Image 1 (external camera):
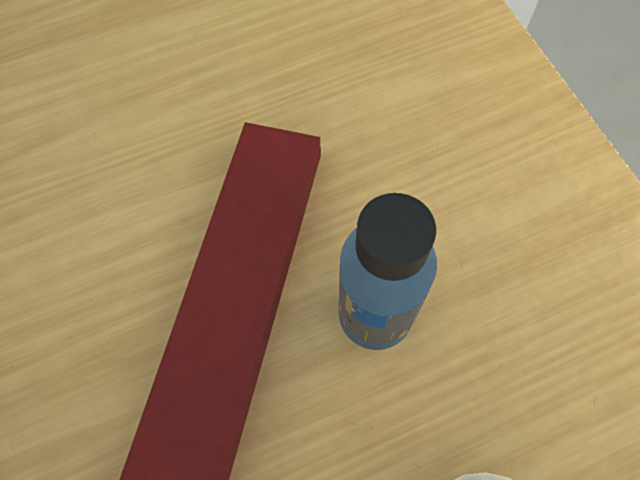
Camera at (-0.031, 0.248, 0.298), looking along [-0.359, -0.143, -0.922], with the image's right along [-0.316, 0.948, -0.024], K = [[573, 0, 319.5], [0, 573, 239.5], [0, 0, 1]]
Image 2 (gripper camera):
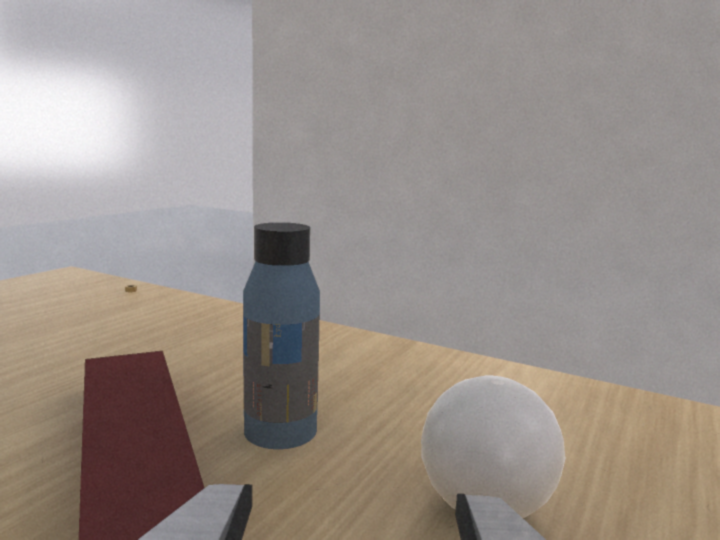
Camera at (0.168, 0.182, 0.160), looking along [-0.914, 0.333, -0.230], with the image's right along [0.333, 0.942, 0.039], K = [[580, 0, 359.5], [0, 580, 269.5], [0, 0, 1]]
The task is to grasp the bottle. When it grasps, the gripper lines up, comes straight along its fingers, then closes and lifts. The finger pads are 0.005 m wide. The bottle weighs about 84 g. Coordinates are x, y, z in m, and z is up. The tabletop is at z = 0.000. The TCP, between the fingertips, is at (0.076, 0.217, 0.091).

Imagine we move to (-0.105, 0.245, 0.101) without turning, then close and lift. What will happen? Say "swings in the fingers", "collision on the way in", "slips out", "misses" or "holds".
slips out
